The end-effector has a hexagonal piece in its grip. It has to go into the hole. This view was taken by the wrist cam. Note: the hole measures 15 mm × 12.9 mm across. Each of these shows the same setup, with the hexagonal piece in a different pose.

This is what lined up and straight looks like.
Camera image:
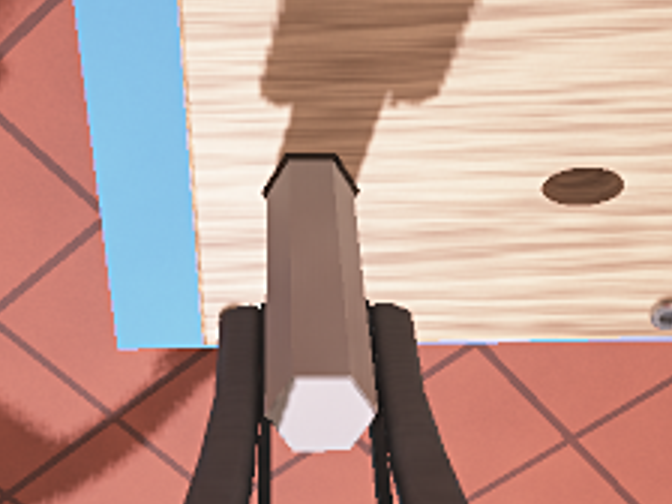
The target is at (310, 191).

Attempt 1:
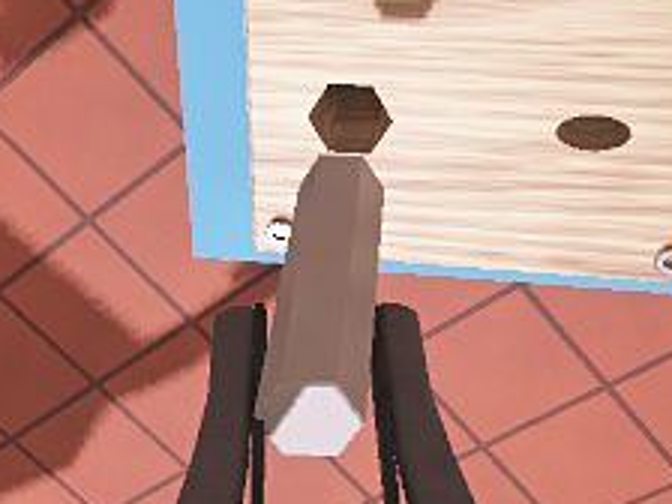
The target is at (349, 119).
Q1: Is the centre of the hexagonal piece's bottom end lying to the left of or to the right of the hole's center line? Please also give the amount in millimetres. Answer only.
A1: Right, 1.5 mm
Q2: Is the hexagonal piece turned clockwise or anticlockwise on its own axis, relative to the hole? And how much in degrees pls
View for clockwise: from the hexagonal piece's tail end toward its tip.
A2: Anticlockwise, 1°
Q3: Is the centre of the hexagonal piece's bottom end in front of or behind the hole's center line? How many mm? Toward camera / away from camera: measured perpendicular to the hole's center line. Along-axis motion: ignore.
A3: In front, 3.9 mm
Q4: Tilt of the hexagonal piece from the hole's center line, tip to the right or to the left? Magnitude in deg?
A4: Left, 3°
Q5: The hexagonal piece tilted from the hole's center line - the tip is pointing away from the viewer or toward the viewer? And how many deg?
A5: Toward, 1°

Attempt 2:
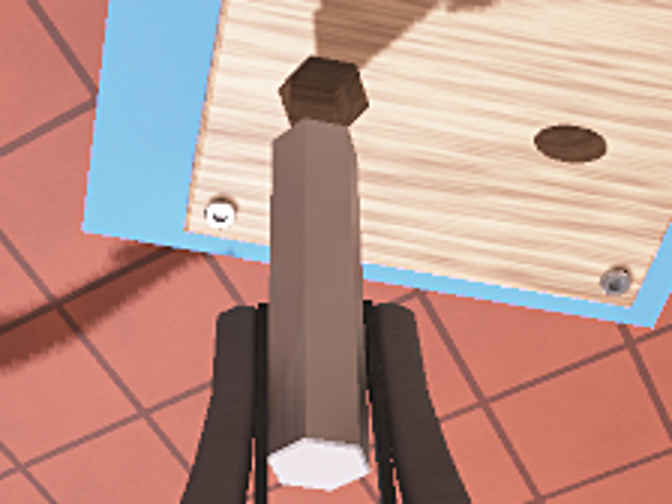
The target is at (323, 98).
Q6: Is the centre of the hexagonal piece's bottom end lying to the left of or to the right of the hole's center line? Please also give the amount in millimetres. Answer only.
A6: Left, 1.8 mm
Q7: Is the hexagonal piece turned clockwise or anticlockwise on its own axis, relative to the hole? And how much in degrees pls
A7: Clockwise, 4°
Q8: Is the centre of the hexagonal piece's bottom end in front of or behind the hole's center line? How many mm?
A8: In front, 0.5 mm
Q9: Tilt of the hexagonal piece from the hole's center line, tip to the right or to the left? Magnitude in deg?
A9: Right, 2°
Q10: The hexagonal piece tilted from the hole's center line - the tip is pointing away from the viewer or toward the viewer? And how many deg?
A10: Toward, 19°

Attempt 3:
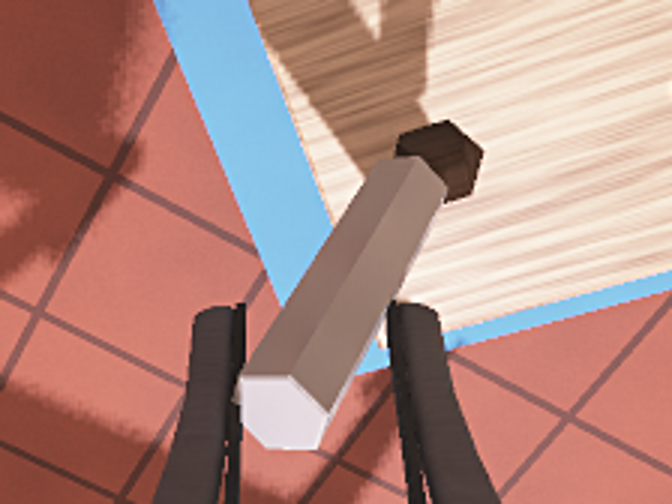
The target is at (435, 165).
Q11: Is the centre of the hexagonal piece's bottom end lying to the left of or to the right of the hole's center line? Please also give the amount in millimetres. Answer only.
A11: Left, 4.5 mm
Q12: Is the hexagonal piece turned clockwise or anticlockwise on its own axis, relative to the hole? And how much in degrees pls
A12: Clockwise, 5°
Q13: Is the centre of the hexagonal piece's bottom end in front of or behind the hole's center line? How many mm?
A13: Behind, 1.7 mm
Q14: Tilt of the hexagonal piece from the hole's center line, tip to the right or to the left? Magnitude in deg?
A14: Right, 19°
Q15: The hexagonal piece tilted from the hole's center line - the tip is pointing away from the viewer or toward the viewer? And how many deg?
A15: Toward, 4°

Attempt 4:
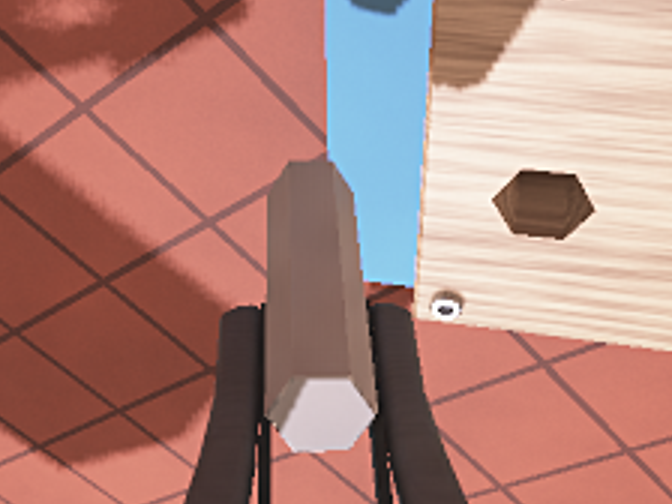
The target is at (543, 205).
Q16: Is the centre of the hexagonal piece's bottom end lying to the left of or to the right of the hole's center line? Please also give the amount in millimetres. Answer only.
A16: Left, 34.0 mm
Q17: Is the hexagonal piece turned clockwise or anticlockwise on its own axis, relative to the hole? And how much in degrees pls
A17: 0°
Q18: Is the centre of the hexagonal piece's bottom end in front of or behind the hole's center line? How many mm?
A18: Behind, 3.7 mm
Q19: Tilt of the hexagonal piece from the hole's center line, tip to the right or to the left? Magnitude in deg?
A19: Left, 11°
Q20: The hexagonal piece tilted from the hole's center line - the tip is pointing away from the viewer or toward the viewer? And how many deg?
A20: Away, 15°

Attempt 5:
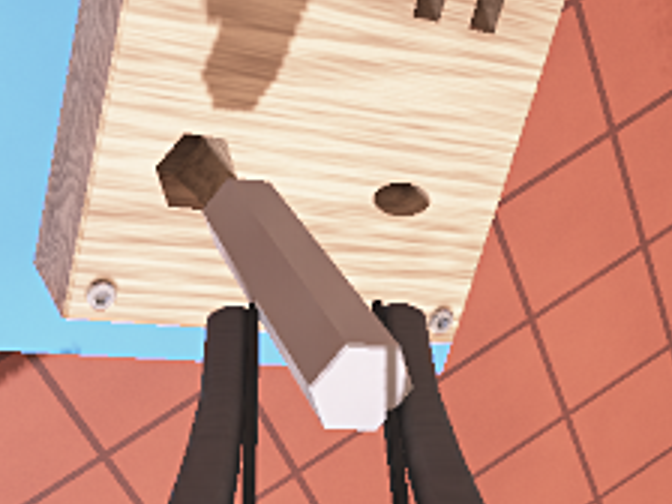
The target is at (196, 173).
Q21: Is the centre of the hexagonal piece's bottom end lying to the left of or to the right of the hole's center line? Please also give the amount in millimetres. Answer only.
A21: Left, 0.6 mm
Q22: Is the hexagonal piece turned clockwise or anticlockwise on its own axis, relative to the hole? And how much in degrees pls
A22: Anticlockwise, 4°
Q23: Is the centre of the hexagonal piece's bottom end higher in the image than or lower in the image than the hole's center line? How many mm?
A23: Higher, 1.6 mm
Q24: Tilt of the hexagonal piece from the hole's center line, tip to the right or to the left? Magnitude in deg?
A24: Right, 5°
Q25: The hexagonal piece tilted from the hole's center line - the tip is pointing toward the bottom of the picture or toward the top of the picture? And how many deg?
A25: Up, 1°
